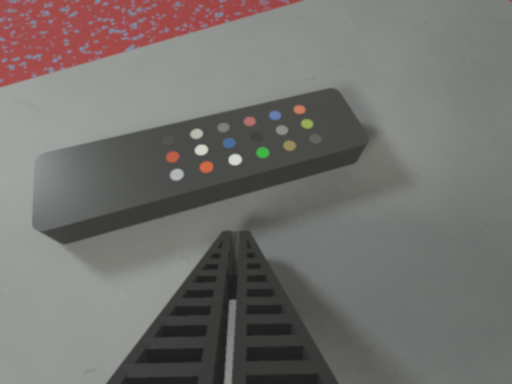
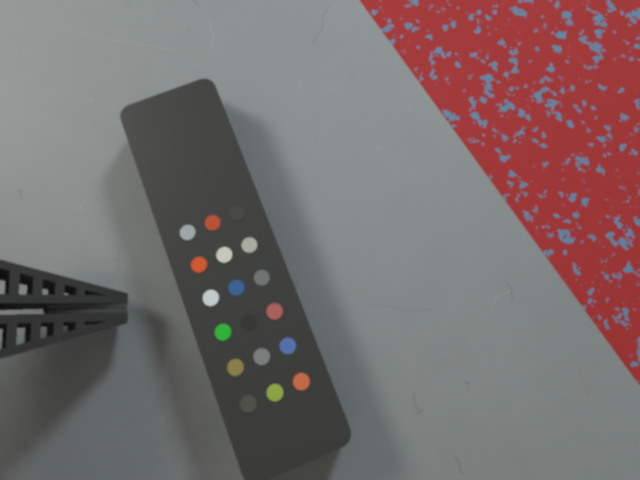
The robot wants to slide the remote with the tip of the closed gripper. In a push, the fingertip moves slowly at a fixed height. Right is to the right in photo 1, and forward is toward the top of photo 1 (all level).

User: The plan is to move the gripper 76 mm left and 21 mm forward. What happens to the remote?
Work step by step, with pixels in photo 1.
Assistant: The push goes from [236, 242] to [97, 204].
In photo 1, it goes mostly left.
The center of mass is at [210, 158].
The push's line passes below the center of mass.
Pushing left, below the center of mass, turns it clockwise.
Answer: It slides, and turns clockwise by about 10° (seen from above).
